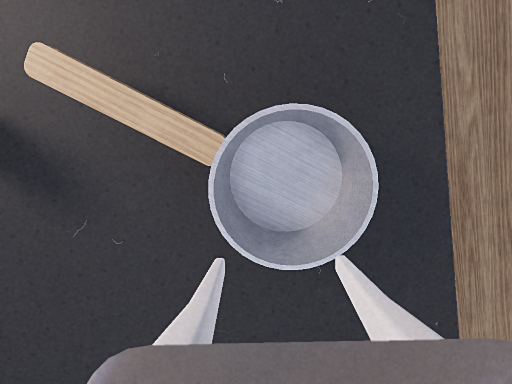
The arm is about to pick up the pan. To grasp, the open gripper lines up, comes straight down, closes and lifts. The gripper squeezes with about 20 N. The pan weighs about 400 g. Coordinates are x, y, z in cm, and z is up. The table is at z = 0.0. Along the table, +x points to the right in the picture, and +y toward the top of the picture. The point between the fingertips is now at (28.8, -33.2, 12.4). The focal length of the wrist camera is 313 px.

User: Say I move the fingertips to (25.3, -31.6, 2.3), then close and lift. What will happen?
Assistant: It's held firmly, and lifts cleanly.

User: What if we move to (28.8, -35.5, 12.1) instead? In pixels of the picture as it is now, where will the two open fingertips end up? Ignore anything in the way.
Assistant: (226, 308) and (331, 306)

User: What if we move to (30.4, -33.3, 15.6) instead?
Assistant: (258, 307) and (399, 304)

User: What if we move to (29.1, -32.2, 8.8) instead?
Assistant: (234, 221) and (324, 219)

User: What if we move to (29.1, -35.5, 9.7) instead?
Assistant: (235, 283) and (326, 281)

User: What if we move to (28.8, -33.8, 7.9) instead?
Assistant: (232, 242) and (316, 240)

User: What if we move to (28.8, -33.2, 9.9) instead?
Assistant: (229, 245) and (324, 243)

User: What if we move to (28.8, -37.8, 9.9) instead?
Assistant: (230, 321) and (320, 320)
